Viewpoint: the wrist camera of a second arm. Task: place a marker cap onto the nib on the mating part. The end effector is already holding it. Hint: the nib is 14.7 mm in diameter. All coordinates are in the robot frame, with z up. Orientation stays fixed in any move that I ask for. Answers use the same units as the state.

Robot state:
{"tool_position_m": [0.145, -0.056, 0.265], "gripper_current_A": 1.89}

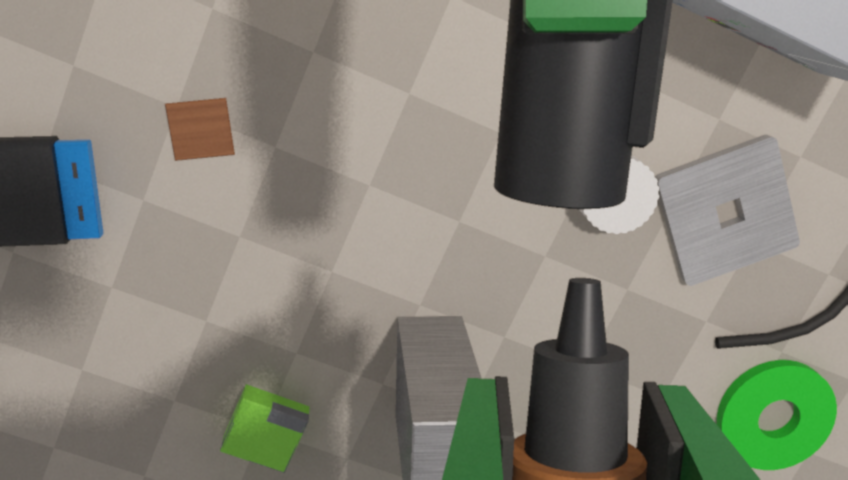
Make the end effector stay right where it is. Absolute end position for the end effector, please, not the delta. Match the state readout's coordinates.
[0.145, -0.056, 0.265]
